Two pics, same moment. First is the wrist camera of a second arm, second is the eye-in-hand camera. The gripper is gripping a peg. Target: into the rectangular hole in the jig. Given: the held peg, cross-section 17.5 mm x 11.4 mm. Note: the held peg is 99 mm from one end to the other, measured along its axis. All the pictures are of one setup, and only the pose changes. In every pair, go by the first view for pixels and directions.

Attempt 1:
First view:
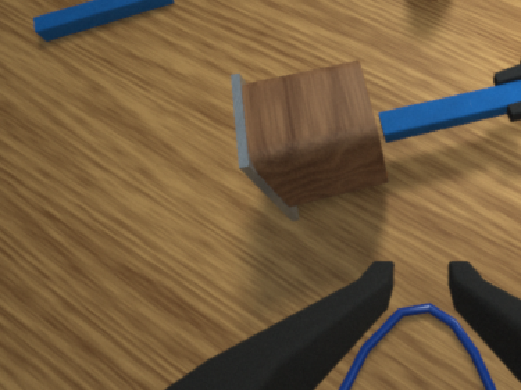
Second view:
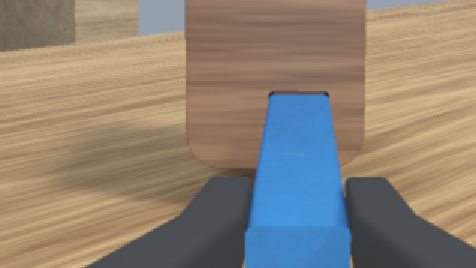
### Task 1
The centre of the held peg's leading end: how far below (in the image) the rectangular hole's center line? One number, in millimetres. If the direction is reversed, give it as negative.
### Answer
0.0
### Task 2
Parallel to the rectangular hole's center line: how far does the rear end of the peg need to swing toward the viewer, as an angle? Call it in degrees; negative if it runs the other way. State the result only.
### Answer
0
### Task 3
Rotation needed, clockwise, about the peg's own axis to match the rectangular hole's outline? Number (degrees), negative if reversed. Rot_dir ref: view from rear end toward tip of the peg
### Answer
0
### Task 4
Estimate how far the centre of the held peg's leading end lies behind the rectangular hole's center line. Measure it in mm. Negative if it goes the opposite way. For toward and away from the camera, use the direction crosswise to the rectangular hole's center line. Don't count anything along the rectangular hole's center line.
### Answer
0.0
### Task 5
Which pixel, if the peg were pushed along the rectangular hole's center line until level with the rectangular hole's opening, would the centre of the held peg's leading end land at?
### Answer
(375, 129)
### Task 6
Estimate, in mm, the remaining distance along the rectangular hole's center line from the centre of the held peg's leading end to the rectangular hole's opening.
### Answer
4.3 mm

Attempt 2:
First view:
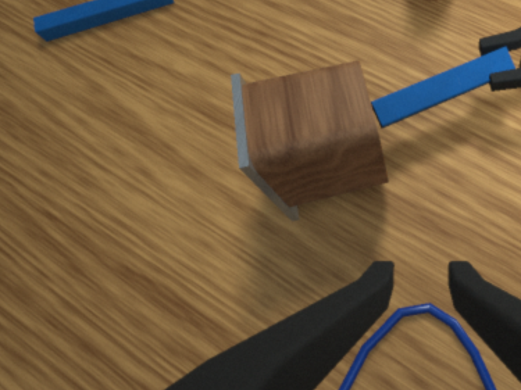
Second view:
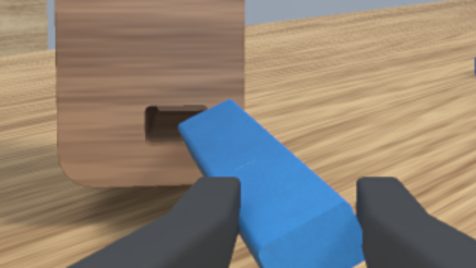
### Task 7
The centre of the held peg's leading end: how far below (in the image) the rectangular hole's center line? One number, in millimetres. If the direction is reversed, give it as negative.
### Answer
-8.5
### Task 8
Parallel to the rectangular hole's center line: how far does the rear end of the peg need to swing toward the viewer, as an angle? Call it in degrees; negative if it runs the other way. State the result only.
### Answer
4
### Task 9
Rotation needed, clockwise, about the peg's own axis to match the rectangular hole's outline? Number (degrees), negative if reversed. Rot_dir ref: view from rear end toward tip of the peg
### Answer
24
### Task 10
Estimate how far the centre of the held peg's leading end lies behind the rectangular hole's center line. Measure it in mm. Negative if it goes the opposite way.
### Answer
5.9
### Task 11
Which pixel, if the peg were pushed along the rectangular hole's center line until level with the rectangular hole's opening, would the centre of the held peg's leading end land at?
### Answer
(372, 116)
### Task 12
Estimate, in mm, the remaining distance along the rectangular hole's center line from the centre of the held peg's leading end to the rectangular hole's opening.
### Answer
3.0 mm

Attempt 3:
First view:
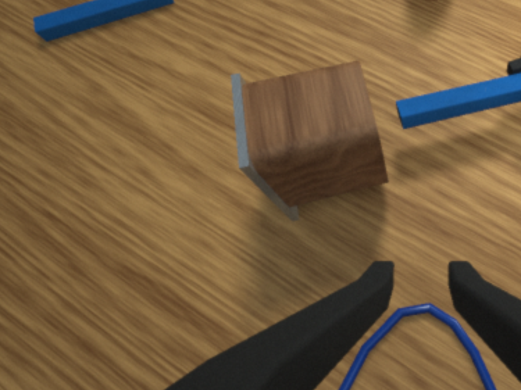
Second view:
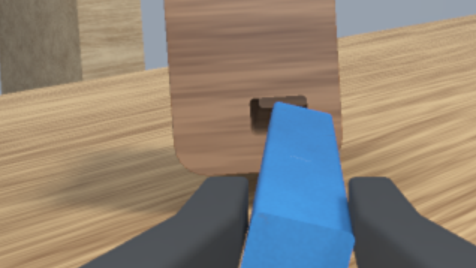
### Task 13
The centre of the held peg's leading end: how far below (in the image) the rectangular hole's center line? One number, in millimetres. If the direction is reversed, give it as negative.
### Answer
-5.4
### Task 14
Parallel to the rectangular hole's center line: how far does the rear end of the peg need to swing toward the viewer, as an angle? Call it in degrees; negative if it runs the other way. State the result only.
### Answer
0
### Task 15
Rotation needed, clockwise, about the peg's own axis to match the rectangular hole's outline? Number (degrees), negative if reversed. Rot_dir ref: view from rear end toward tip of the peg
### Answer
-17
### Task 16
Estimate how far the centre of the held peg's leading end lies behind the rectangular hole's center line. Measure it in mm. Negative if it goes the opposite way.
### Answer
3.6
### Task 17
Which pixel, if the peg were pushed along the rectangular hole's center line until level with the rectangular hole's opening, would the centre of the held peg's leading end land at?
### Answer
(373, 121)
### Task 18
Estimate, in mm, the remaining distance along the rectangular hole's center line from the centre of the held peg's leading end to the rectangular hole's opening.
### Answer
17.2 mm

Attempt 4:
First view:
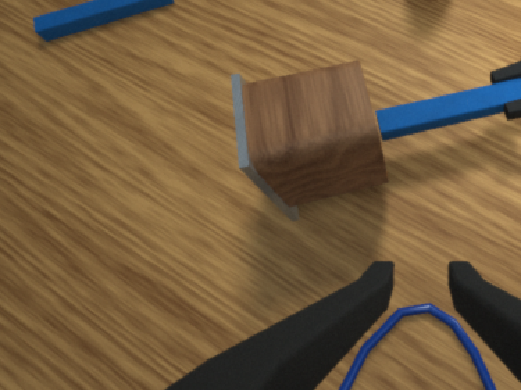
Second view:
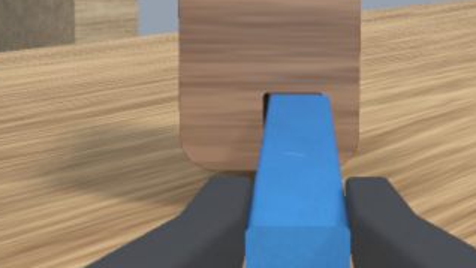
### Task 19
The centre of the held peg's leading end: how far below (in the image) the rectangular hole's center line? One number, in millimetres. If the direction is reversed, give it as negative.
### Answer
-1.6
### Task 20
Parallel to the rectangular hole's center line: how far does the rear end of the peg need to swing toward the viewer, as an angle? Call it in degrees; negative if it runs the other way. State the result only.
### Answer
0
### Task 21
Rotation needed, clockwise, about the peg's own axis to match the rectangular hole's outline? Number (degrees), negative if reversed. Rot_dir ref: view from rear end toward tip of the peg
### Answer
0
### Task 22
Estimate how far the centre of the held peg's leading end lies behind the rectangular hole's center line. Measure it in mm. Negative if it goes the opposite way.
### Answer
0.9
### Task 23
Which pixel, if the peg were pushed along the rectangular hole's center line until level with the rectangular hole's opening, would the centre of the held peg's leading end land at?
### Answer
(374, 127)
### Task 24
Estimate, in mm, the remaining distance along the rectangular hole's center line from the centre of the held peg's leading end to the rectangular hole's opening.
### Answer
2.7 mm

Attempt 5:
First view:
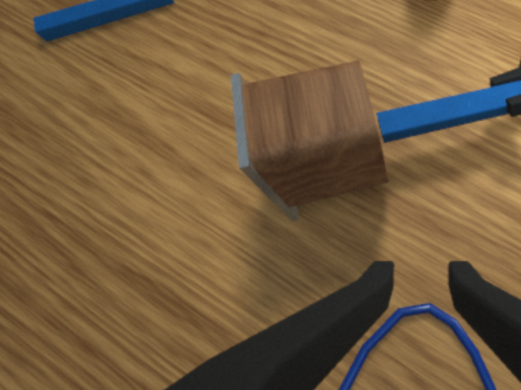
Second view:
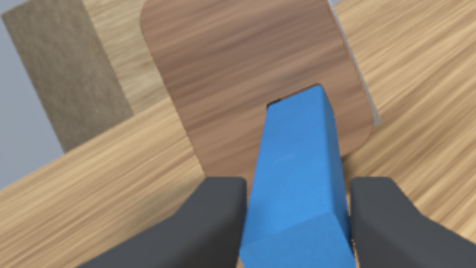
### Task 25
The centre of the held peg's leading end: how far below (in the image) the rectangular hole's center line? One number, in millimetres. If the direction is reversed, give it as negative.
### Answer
-0.2
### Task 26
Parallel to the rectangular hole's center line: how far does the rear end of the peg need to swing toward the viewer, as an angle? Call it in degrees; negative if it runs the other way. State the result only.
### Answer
0
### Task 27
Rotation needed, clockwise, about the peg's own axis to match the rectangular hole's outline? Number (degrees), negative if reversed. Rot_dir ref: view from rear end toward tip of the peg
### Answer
0
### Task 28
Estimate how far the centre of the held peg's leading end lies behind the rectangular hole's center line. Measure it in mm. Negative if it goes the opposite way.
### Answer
0.1
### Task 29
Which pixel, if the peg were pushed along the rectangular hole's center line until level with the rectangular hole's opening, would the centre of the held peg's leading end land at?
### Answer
(375, 129)
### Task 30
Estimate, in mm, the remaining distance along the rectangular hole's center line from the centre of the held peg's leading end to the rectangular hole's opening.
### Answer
3.1 mm
